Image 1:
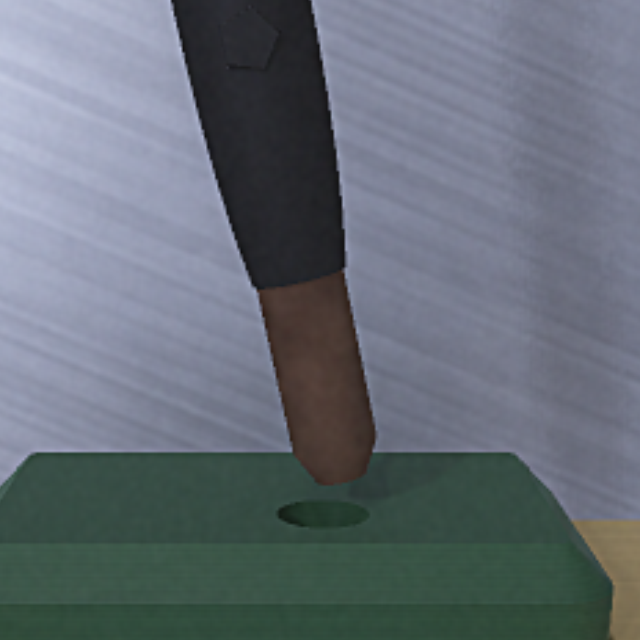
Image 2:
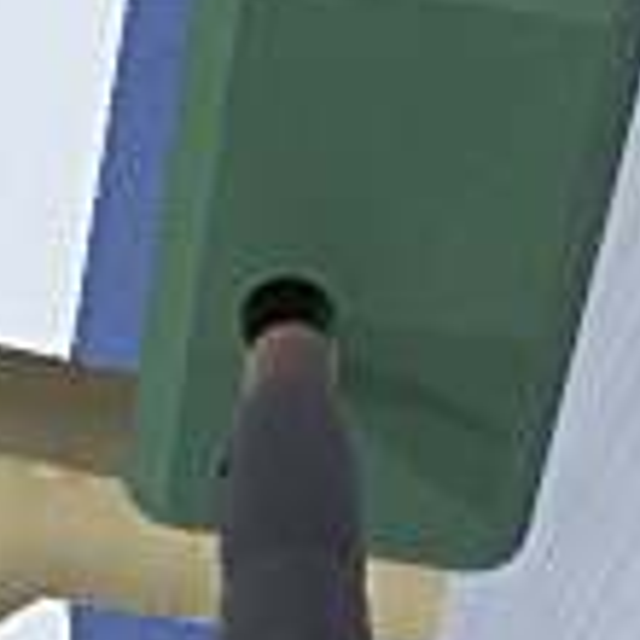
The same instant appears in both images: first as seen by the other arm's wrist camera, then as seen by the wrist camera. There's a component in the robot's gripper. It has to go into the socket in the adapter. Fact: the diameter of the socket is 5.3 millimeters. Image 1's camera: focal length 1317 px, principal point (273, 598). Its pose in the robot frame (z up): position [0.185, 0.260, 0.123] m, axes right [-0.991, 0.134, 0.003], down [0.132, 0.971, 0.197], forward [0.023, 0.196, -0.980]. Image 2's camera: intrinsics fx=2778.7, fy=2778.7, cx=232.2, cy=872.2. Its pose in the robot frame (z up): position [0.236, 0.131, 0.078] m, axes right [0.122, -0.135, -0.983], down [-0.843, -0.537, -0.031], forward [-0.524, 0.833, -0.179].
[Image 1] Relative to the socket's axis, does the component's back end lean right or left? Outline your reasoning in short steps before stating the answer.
Tip at (341, 476)
20 mm back along its center line: (263, 108)
If it were straight, that would be at (348, 98)
The difference has a component of 85.1 px left
At about 19.54 px/mm, that's 85.1 / 19.54 = 4.4 mm
Its back end leans asin(4.4 / 20) = 13° that way, so its tip points right
Answer: Left
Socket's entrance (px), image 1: (323, 513)
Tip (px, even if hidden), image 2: (291, 358)
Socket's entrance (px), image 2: (288, 321)
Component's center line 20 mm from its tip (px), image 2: (292, 478)
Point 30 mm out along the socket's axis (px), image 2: (261, 634)
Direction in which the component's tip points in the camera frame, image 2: [0.02, -0.45, 0.89]
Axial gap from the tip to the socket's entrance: 2.1 mm
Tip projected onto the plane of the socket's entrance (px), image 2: (293, 339)
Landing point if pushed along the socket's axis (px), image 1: (340, 511)
